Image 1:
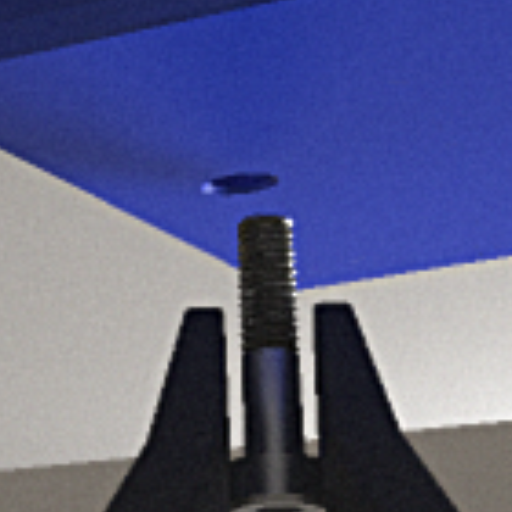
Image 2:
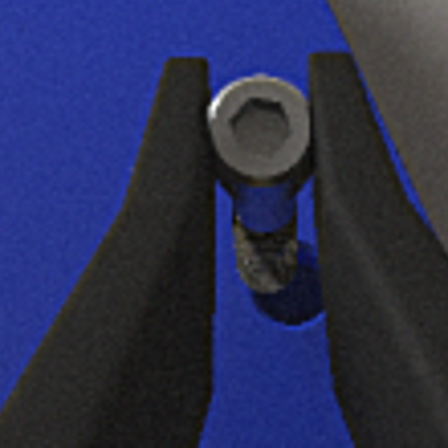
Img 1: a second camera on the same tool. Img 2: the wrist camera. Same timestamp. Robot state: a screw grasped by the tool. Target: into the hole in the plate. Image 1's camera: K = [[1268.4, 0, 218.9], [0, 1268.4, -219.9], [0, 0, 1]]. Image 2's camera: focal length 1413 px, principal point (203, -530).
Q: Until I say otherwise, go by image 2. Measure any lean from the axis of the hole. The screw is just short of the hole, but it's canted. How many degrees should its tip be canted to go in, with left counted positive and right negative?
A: -2.9°
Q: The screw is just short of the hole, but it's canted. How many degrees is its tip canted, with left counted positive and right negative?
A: +2.9°
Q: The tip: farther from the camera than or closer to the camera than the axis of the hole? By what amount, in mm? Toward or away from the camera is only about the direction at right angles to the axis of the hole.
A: Farther, 0.3 mm
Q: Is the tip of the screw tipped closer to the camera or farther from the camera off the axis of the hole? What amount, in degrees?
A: Farther, 7.9°
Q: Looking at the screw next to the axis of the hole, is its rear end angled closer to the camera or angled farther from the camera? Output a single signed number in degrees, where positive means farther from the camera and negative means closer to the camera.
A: -7.9
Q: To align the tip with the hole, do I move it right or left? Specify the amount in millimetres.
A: Right, 2.1 mm
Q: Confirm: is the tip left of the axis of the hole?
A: Yes
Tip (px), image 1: (264, 223)
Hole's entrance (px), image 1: (240, 184)
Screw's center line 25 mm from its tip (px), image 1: (276, 491)
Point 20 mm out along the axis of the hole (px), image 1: (260, 389)
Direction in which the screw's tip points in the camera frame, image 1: [-0.02, -0.77, 0.63]
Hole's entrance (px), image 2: (292, 283)
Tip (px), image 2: (266, 260)
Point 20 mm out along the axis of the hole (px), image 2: (274, 162)
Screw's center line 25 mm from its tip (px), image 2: (261, 136)
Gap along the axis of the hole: 4.2 mm
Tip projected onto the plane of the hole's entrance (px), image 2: (270, 284)
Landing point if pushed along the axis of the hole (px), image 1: (259, 182)
